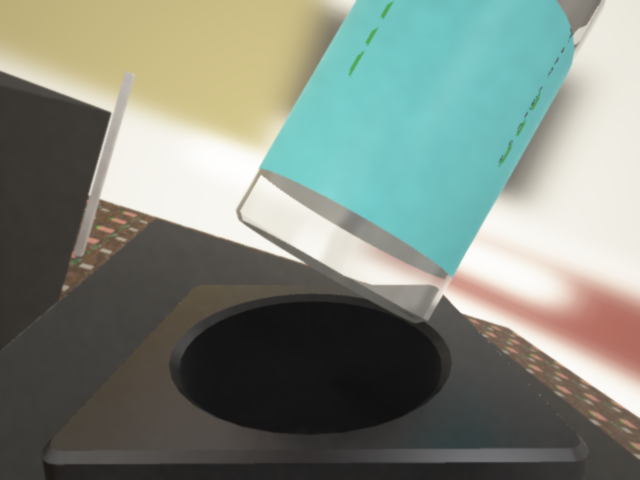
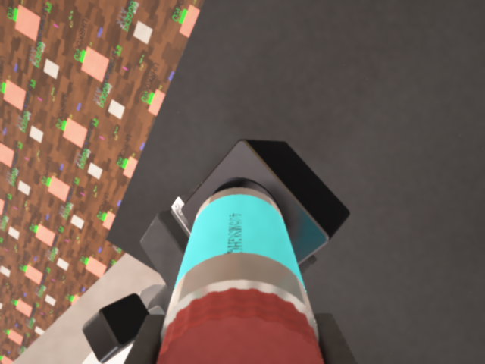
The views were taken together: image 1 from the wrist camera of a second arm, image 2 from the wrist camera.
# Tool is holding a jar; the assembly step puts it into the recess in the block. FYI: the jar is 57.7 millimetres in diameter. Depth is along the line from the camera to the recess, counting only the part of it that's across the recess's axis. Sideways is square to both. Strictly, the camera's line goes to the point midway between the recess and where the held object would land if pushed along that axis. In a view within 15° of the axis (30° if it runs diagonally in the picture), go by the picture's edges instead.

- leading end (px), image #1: (326, 269)
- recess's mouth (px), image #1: (311, 339)
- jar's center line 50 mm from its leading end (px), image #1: (417, 109)
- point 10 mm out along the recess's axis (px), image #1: (310, 303)
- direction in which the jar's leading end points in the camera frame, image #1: [-0.50, 0.87, -0.02]
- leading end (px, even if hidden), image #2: (239, 227)
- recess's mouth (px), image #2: (240, 224)
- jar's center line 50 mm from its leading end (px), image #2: (239, 277)
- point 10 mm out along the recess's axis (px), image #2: (232, 227)
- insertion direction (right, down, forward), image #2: [0.50, -0.09, 0.86]
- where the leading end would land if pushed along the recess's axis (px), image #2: (250, 221)
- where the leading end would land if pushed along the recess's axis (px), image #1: (326, 326)

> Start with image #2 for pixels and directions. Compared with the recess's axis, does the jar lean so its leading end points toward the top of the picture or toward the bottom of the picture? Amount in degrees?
up, 26°

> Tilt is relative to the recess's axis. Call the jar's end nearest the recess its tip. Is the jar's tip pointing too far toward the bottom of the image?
No

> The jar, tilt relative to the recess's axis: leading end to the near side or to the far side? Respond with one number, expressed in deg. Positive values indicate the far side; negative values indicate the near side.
21

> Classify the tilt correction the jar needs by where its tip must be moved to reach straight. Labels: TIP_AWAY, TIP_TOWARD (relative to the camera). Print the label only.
TIP_TOWARD

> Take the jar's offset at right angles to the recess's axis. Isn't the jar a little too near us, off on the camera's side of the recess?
Yes

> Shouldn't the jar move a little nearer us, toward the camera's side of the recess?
No

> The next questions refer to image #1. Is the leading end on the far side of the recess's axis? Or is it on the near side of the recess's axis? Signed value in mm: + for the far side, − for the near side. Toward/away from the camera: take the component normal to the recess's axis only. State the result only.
8.2

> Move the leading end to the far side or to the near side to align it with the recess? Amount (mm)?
near side, 8.2 mm
